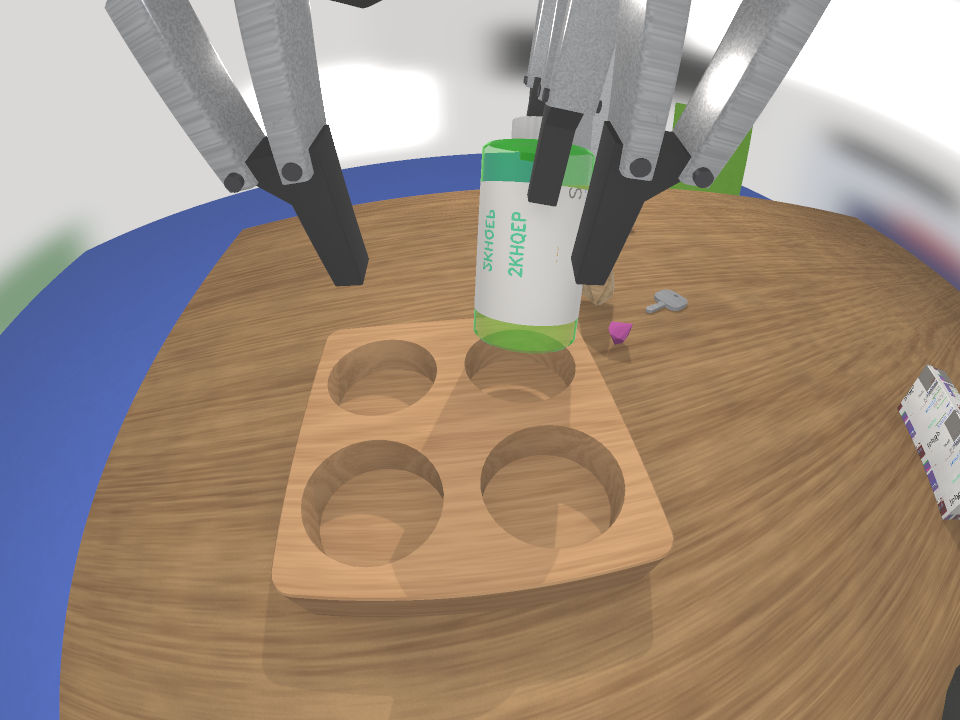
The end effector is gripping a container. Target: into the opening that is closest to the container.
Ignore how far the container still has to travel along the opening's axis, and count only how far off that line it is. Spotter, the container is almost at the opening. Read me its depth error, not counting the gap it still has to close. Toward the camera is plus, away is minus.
-7.0 mm
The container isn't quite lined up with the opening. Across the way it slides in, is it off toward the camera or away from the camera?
away
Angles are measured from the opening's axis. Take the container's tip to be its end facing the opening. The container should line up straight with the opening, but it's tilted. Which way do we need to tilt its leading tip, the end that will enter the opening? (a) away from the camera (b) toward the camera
a
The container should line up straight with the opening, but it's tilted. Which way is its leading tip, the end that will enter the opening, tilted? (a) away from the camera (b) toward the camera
b
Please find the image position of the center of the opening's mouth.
(520, 362)
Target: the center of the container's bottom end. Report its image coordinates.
(524, 334)
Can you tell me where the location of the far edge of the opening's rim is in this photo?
(522, 329)
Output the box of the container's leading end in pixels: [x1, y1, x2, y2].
[477, 319, 570, 353]
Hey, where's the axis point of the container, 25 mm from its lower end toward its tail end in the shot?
(528, 285)
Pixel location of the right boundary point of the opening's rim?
(575, 366)
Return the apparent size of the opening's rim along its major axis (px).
111
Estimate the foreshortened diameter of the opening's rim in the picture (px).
72
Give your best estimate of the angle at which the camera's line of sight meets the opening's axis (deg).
49.7
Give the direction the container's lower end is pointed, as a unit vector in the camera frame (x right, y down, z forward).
[-0.05, 0.91, 0.41]
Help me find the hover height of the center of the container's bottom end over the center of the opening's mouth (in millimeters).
11.7
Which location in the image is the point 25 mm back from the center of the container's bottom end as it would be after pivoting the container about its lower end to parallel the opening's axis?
(527, 290)
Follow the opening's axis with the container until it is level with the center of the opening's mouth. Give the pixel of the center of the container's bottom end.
(522, 353)
